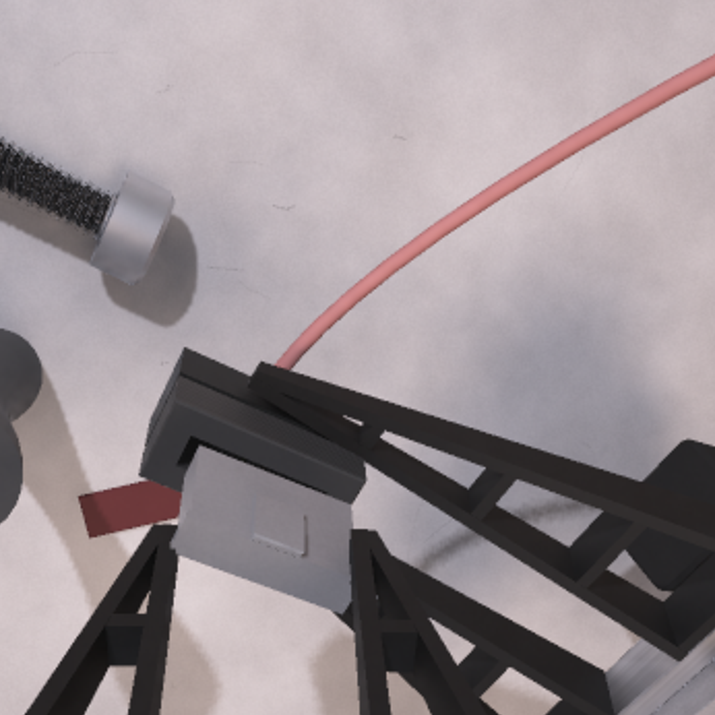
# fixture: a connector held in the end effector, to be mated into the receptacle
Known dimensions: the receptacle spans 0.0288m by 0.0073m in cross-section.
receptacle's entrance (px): [252, 479]
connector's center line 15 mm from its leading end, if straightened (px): [267, 540]
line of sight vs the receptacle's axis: 32°
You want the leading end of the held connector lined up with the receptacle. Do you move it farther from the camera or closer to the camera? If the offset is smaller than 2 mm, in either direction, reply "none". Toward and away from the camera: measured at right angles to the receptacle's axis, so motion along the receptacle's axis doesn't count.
farther
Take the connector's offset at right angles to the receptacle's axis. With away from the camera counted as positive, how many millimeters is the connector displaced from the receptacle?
-10.0 mm
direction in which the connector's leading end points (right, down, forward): [-0.02, -0.60, 0.80]
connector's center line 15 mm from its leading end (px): [267, 540]
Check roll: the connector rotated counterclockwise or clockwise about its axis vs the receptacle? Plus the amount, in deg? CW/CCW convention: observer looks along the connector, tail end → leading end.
1° counterclockwise
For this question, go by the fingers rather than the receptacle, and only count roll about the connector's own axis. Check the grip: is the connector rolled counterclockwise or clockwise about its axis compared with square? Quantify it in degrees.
23° clockwise
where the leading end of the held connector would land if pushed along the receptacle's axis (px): [270, 434]
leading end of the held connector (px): [268, 489]
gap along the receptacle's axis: 19.1 mm
